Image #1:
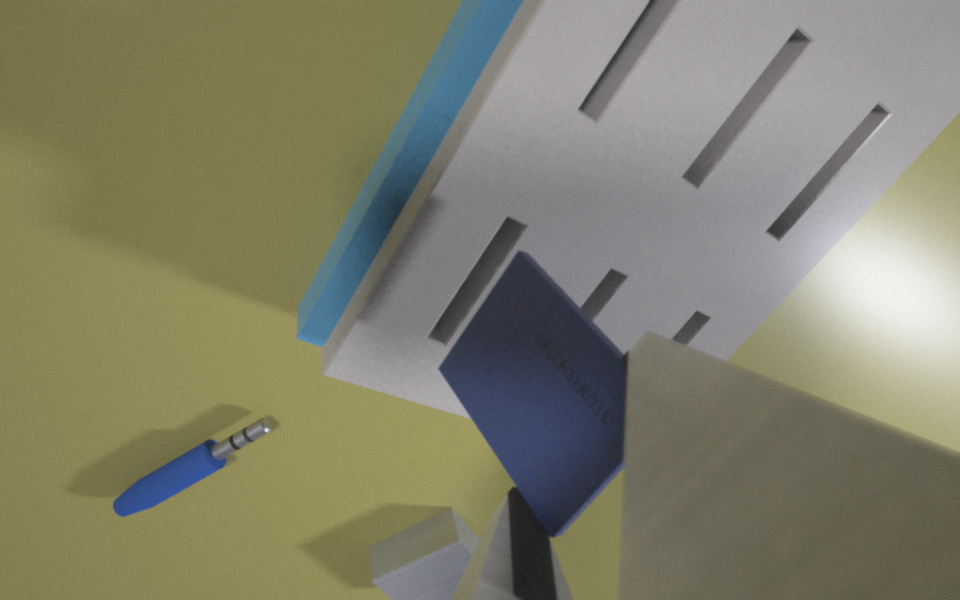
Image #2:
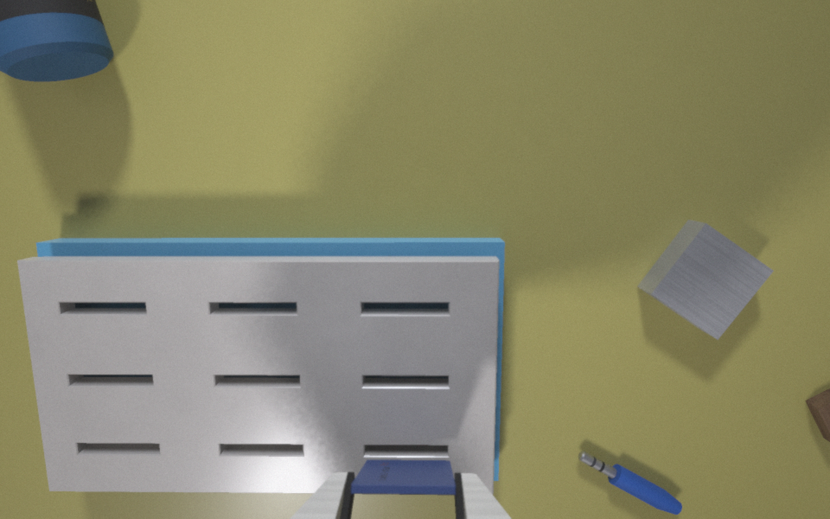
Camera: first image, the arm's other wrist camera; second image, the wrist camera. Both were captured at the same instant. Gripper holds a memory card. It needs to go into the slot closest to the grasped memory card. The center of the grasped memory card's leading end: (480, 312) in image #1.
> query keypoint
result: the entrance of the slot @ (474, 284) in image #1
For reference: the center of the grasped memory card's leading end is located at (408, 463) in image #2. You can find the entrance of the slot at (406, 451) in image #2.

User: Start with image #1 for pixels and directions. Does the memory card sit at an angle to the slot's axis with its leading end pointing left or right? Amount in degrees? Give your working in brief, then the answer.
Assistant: Leading end at (480, 312)
30 mm back along its center line: (601, 465)
If it were straight, that would be at (536, 460)
The difference has a component of 60.4 px right
At about 8.28 px/mm, that's 60.4 / 8.28 = 7.3 mm
Its tail end leans asin(7.3 / 30) = 14° that way, so its leading end points left
=> 14 deg left
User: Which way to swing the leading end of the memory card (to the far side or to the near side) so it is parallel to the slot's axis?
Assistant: far side
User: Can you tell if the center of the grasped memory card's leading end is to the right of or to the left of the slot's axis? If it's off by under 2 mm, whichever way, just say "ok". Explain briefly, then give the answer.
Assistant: Leading end at (480, 312), slot at (474, 284)
Gap along the axis ≈ 6.8 mm
Pushed straight in, it lands at (471, 288)
Its miss has a component of 4.3 px left
Scale that way ≈ 6.08 px/mm
Offset = 4.3 / 6.08 = 0.7 mm
=> ok
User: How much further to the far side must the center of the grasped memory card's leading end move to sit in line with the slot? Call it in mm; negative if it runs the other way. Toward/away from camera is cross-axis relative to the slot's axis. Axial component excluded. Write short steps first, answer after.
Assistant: Image #1: leading end at (480, 312), slot at (474, 284)
Image #2: leading end at (408, 463), slot at (406, 451)
Let g be the gap along the axis, d the offset away from image #1's camera, and s the offset to the right in image #1
s ≈ -0.7 mm
In image #1 it looks 4.3 mm out along the axis: 0.57 g + 0.82 d + 0.01 s = 4.3
In image #2 it looks 3.4 mm out along the axis: 0.51 g - 0.69 d - 0.51 s = 3.4
Solving: g = 6.7 mm, d = 0.6 mm
=> -0.6
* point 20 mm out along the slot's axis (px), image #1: (504, 362)
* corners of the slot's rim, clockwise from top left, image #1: (507, 217), (525, 226), (444, 344), (427, 338)
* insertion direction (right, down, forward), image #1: [-0.22, -0.55, 0.81]
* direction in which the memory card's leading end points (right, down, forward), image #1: [-0.51, -0.63, 0.59]
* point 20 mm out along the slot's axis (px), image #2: (403, 491)
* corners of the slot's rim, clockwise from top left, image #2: (364, 445), (448, 445), (448, 456), (364, 456)
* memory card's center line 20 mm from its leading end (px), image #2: (405, 478)
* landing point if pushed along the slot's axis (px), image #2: (409, 451)
